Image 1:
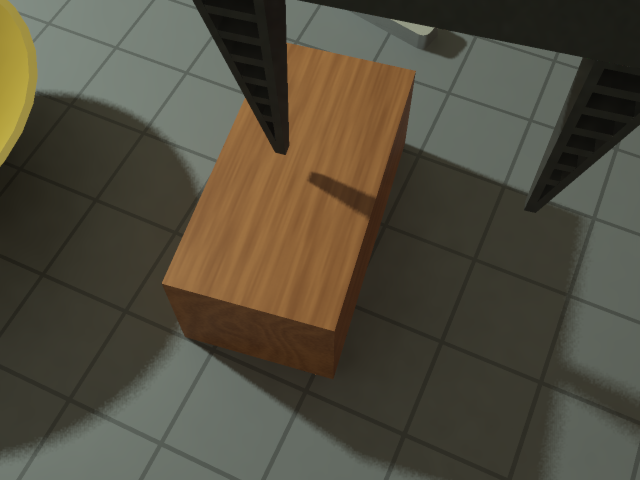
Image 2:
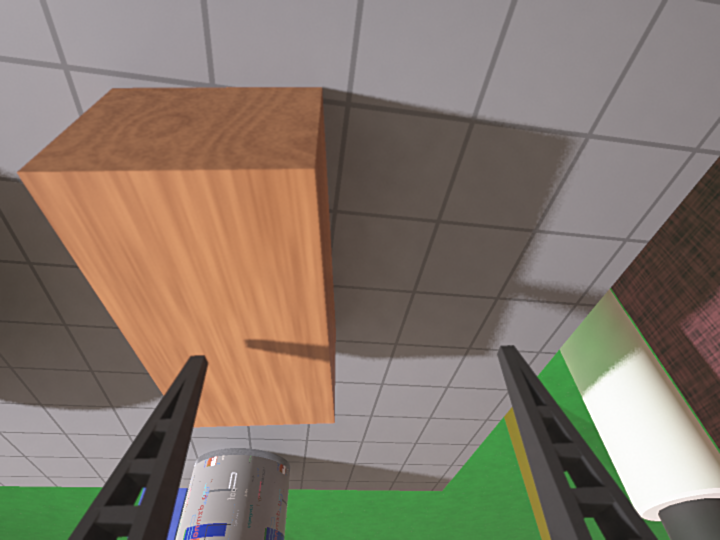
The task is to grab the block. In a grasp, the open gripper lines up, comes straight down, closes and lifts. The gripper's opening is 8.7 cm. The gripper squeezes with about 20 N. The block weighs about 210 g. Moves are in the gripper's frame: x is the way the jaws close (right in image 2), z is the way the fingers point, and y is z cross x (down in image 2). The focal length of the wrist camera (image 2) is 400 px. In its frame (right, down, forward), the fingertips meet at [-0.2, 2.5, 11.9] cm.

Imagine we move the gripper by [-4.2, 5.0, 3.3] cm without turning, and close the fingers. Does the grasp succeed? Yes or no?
Yes

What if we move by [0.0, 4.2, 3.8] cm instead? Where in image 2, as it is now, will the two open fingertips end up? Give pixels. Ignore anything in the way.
[253, 340] and [451, 334]
